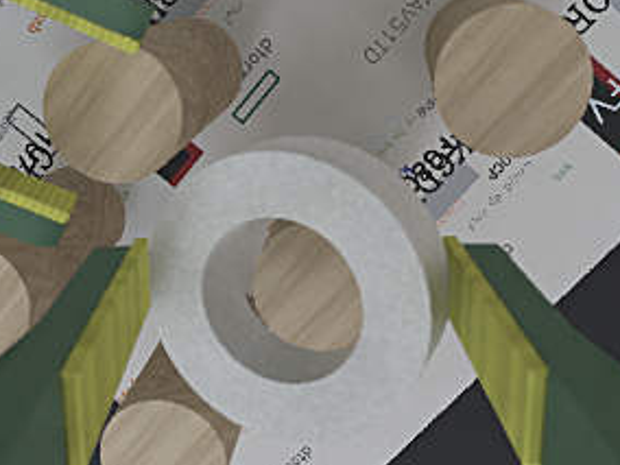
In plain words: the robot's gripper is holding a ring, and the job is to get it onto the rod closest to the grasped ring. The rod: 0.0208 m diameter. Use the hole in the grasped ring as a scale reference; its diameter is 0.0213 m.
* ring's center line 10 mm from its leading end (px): [281, 301]
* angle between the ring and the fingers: 23 degrees
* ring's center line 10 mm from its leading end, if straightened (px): [302, 303]
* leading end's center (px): [311, 275]
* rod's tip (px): [321, 287]
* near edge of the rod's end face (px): [339, 222]
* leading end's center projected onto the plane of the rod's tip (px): [319, 244]
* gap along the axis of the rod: 12.8 mm
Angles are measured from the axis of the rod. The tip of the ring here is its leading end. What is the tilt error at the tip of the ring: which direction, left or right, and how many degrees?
Right, 15°
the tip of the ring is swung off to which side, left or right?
right
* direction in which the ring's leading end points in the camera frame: [0.40, -0.24, 0.89]
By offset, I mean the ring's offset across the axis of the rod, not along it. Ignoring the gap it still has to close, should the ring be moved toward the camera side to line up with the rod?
No
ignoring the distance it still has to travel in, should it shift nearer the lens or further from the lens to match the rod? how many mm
further from the lens, 6.4 mm
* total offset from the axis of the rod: 6.7 mm
